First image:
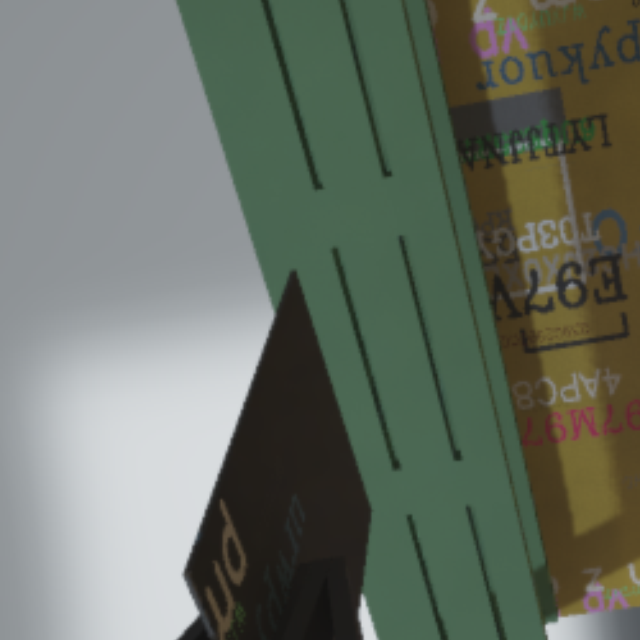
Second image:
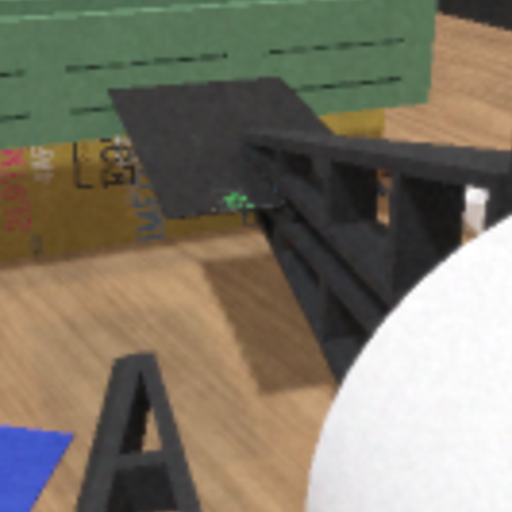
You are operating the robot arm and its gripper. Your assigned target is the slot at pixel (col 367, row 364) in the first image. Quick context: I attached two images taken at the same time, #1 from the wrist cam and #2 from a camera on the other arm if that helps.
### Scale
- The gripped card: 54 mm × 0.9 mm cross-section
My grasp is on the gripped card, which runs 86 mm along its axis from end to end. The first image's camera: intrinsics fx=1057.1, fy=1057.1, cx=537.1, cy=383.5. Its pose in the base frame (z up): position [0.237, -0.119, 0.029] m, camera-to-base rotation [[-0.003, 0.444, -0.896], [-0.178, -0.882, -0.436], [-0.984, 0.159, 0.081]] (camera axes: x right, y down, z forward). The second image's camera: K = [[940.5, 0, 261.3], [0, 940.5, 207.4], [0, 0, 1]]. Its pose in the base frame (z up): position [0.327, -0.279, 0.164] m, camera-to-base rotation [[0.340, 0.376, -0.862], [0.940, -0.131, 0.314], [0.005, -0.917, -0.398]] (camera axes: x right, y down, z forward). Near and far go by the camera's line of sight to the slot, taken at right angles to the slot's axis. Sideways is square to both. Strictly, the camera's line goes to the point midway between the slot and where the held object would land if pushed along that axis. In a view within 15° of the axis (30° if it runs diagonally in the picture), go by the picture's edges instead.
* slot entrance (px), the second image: (148, 62)
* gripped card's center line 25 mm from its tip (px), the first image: (319, 469)
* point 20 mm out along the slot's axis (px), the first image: (353, 406)
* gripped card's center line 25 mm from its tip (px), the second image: (216, 112)
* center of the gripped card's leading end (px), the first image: (334, 397)
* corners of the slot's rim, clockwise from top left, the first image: (331, 250), (340, 248), (401, 467), (392, 469)
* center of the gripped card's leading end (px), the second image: (195, 83)

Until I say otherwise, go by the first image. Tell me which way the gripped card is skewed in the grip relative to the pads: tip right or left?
left
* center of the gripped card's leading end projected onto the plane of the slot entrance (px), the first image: (358, 333)
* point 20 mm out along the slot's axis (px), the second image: (163, 77)
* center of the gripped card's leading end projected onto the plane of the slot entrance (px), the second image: (170, 60)

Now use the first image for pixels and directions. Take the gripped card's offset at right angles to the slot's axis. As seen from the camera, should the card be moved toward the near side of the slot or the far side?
far

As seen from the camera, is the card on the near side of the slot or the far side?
near
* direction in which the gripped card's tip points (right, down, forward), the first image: [-0.07, -0.48, 0.88]

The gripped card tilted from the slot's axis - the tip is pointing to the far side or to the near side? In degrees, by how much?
1 degree to the near side

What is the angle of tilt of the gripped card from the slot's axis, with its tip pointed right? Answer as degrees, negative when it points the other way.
-5

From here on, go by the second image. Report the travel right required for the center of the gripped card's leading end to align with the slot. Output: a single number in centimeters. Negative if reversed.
-0.75

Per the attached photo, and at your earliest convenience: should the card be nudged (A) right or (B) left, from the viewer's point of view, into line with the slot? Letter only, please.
B
